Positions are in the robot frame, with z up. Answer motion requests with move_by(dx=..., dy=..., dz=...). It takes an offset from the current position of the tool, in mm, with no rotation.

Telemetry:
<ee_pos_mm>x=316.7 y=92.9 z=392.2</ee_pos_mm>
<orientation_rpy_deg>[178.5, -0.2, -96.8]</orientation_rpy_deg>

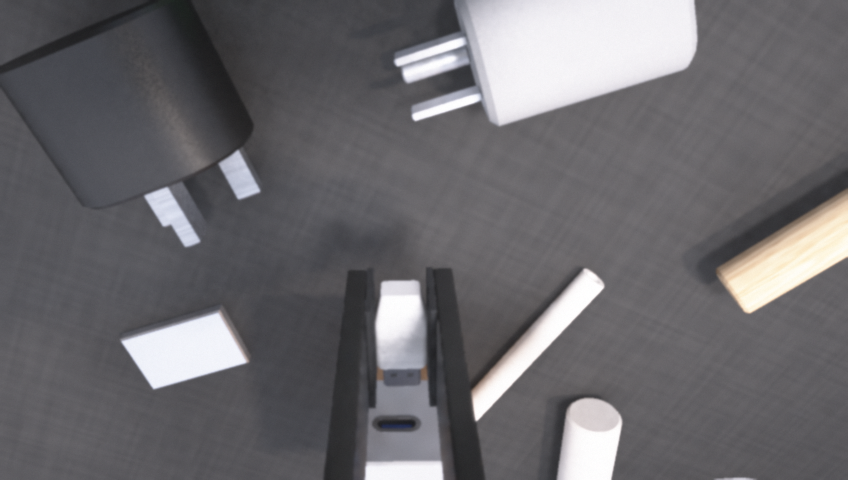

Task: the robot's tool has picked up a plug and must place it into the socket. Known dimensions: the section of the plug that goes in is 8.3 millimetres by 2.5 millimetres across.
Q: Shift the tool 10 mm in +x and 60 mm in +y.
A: move_by(dx=10.0, dy=60.0, dz=0.0)
